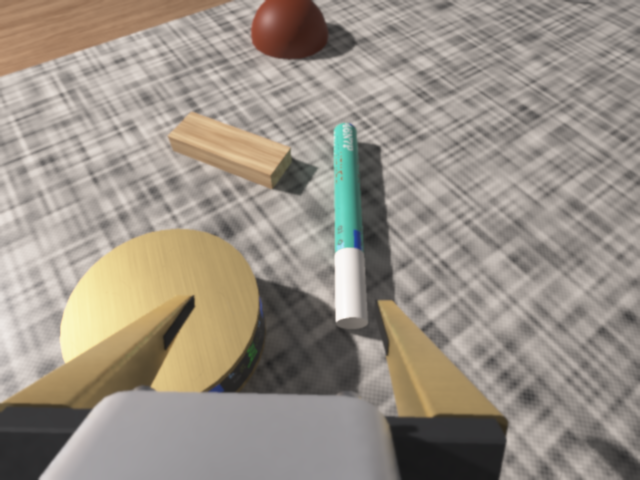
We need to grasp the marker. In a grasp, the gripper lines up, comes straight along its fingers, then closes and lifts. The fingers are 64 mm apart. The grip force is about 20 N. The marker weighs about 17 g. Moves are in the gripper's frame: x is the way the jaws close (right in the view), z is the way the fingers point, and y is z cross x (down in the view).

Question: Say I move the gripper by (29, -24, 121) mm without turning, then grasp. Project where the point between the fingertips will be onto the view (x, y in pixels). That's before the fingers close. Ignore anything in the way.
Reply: (348, 183)

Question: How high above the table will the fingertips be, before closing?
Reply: 11 mm

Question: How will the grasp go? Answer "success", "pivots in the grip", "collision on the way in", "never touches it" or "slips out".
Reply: success

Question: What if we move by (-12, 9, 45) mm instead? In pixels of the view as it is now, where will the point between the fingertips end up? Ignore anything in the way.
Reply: (268, 277)

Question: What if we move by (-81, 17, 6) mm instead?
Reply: (73, 330)

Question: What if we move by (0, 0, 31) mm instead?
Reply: (291, 271)

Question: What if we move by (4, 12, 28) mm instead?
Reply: (300, 300)

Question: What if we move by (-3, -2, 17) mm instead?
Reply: (281, 280)

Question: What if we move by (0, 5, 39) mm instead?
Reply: (292, 274)

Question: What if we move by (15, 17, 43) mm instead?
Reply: (325, 296)

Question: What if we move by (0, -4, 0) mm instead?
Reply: (284, 293)
